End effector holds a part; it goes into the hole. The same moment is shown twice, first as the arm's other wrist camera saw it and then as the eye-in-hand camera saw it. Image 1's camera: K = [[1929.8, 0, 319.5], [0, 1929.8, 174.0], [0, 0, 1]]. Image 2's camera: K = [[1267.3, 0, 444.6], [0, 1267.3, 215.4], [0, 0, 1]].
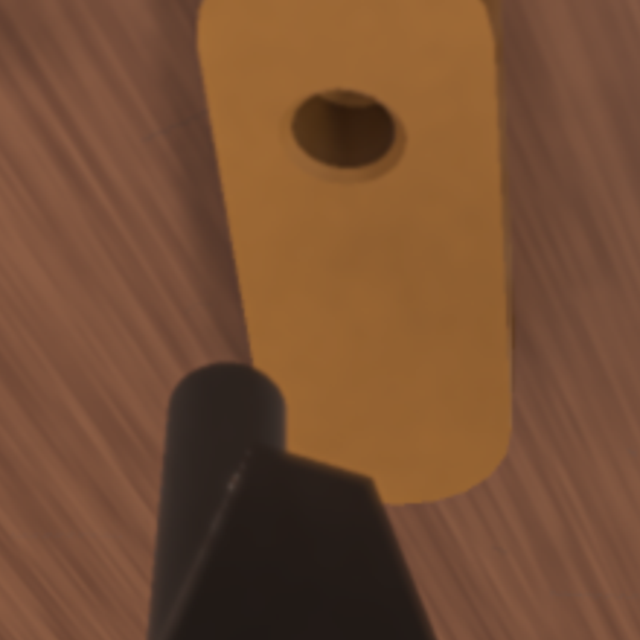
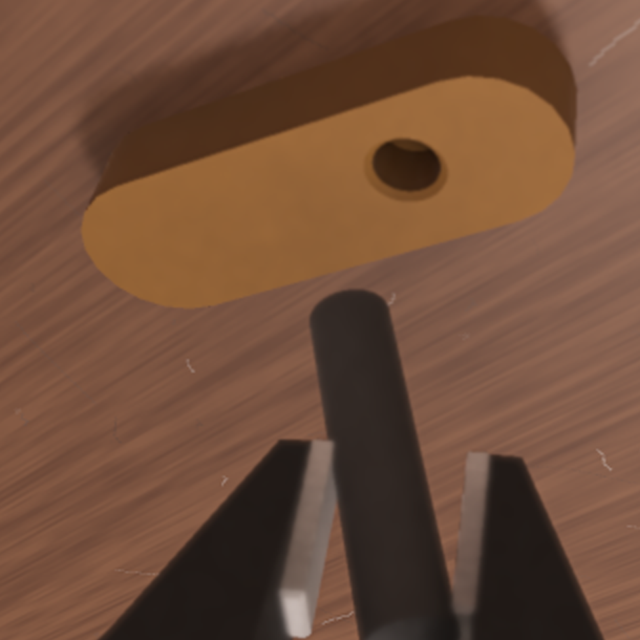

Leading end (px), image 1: (227, 412)
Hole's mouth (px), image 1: (342, 137)
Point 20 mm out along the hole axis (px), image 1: (317, 321)
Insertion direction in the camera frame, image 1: [0.10, -0.67, 0.73]
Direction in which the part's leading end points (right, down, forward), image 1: [-0.02, -0.46, 0.89]
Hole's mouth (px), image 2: (405, 170)
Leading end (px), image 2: (349, 317)
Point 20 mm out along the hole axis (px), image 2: (383, 289)
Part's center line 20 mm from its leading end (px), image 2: (380, 482)
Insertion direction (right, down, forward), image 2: [0.10, -0.67, 0.73]
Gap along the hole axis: 29 mm
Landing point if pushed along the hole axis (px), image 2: (387, 136)
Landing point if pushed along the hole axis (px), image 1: (275, 135)
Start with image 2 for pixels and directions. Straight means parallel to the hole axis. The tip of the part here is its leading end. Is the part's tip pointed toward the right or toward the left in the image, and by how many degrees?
Toward the left, 16.7°
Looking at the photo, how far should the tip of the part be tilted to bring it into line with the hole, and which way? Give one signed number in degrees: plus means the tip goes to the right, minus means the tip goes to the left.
16.7°
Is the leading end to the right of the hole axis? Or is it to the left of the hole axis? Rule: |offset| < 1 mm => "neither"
Left
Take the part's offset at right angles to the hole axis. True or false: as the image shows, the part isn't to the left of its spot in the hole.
False
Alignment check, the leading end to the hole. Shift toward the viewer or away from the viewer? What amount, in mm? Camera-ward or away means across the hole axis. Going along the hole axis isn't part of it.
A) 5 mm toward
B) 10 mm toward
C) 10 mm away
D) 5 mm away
D
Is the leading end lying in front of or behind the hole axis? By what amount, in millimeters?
5 mm in front
